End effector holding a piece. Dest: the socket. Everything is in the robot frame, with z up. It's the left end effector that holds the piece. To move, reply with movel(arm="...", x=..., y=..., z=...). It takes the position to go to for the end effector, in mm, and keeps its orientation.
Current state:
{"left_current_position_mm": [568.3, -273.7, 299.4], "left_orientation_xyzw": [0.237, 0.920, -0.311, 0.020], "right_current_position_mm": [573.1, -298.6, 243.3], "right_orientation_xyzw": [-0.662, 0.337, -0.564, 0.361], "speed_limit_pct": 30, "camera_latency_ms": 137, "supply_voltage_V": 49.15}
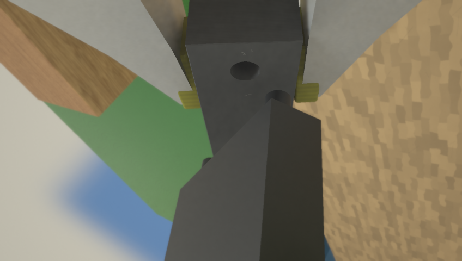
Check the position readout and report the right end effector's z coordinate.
243.3 mm
